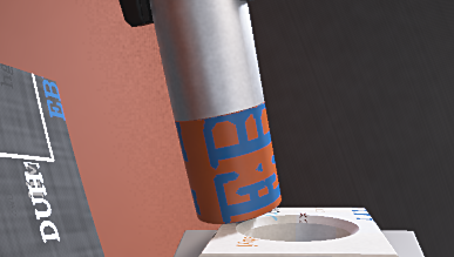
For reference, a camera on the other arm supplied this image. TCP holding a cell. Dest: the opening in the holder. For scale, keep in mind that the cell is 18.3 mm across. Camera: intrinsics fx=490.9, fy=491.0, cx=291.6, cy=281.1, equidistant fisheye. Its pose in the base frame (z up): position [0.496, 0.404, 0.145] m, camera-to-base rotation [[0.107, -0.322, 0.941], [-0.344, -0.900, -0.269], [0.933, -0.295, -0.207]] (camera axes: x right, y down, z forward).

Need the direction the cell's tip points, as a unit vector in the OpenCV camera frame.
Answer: [0.15, 0.86, 0.48]

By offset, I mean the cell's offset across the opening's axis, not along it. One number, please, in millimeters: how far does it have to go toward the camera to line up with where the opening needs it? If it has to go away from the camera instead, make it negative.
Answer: +10.1 mm

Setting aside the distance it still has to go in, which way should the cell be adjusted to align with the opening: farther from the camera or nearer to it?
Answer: Nearer

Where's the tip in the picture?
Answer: [239, 207]

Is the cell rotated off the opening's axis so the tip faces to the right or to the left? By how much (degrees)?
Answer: 9 deg right

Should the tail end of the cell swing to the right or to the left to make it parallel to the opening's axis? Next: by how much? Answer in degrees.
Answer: 9 deg right

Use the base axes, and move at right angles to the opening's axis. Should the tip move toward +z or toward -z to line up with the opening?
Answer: +z

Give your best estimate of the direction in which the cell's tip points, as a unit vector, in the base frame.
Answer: [0.19, -0.96, -0.21]

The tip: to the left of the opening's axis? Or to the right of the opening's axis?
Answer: left

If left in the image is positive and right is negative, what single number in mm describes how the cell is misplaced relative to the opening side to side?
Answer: +11.8 mm

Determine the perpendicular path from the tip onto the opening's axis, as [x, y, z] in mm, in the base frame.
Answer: [-8.1, -4.6, 12.4]

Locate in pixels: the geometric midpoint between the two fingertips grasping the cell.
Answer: [199, 10]

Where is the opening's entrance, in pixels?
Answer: [297, 226]

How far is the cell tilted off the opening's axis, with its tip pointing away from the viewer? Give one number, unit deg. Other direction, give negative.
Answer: 10

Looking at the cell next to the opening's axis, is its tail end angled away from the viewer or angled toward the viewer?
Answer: toward

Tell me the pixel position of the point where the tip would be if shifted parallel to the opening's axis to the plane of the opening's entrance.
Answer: [239, 217]

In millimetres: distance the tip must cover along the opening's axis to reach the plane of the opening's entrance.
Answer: 2.1 mm

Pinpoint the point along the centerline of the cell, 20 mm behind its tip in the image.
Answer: [220, 116]
